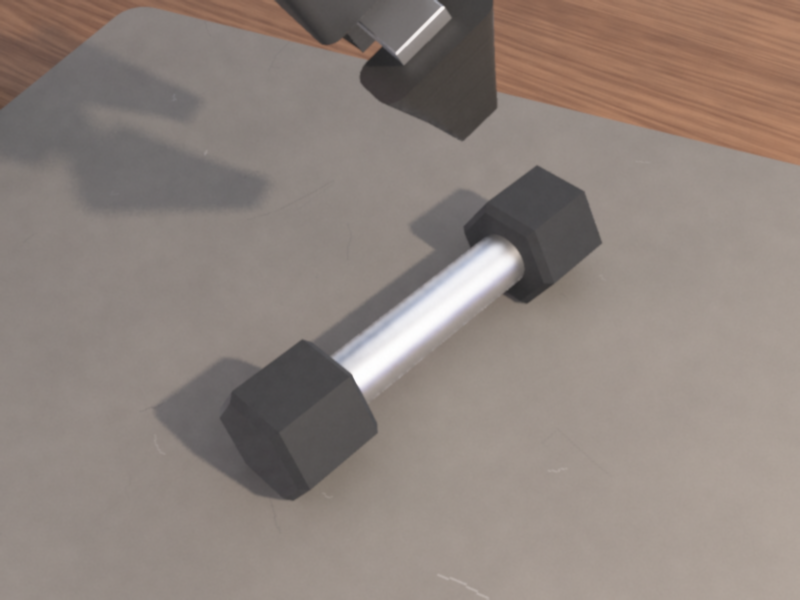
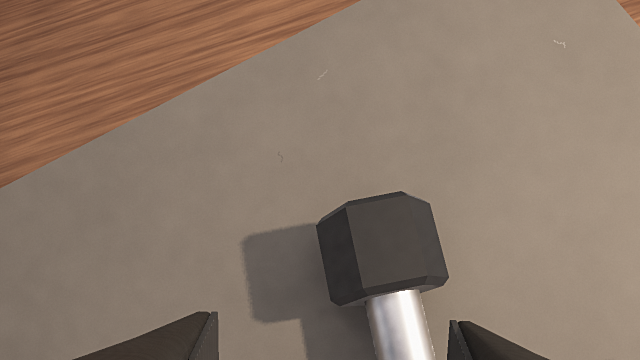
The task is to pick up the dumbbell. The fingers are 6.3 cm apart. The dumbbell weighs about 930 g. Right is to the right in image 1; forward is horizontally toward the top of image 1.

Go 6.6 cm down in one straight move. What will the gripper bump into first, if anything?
Nothing
